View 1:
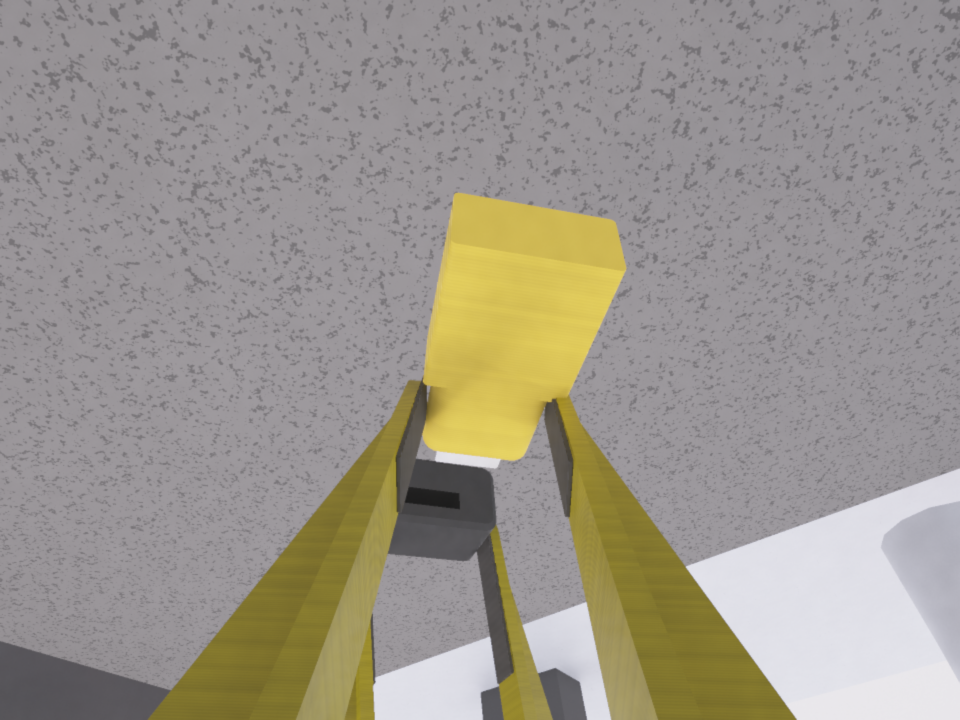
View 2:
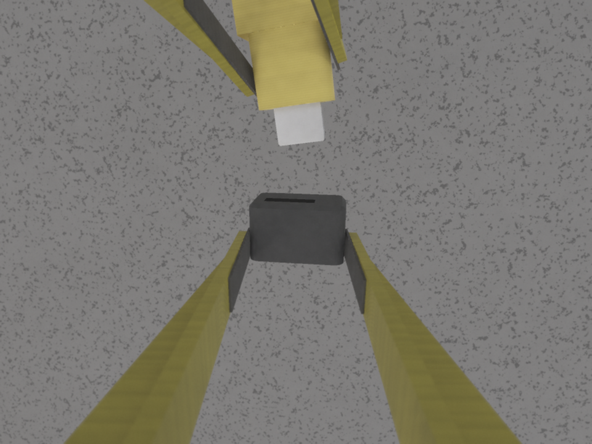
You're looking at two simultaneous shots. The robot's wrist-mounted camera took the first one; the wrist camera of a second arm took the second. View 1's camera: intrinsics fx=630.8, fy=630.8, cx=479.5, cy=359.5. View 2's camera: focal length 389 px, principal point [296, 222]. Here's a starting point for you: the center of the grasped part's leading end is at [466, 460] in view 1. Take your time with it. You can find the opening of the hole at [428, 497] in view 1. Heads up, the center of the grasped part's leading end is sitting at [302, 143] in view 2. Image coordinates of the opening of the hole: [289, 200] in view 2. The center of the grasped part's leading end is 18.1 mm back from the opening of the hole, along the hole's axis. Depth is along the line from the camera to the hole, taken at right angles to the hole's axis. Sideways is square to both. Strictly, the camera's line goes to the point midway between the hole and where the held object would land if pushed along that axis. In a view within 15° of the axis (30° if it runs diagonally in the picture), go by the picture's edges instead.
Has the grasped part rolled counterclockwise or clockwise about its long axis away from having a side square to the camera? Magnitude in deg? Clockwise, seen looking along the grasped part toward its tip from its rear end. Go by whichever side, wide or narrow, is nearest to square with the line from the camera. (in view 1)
13° counterclockwise

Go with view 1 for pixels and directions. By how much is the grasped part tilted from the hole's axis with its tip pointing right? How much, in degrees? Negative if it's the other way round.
8

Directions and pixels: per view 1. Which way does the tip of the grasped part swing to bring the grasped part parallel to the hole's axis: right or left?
Left

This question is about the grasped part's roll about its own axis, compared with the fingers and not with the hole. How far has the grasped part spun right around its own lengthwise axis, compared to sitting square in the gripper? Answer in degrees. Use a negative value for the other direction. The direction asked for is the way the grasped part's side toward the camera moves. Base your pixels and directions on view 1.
1

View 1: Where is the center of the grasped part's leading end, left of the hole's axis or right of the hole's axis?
Right

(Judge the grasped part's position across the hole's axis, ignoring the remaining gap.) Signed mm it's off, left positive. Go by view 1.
-3.4 mm

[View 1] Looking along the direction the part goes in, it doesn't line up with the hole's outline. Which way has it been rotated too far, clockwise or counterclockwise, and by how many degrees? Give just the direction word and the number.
clockwise 4

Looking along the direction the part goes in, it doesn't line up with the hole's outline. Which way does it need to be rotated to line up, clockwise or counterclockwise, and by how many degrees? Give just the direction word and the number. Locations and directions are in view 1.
counterclockwise 4
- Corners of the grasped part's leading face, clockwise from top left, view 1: [436, 452], [495, 459], [495, 468], [436, 461]
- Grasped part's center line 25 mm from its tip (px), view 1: [488, 389]
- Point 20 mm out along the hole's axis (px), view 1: [453, 452]
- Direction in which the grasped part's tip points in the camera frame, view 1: [-0.19, 0.67, 0.72]
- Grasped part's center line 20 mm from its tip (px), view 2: [293, 73]
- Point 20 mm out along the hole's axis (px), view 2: [290, 136]
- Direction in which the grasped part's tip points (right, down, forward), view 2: [0.13, 0.96, 0.26]
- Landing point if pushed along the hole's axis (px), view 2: [301, 201]
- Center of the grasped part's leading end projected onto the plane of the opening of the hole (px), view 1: [442, 500]
